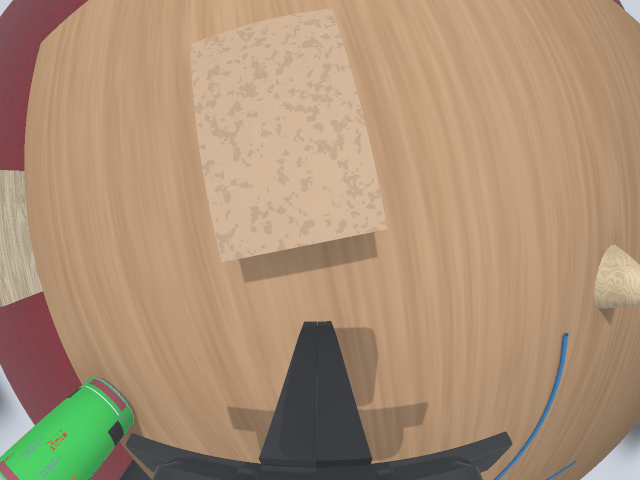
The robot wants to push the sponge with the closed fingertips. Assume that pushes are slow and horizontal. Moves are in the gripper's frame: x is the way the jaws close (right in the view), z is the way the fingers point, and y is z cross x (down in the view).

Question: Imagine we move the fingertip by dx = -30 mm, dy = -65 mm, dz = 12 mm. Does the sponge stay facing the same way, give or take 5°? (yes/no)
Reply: no

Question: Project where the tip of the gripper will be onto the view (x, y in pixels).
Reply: (250, 198)
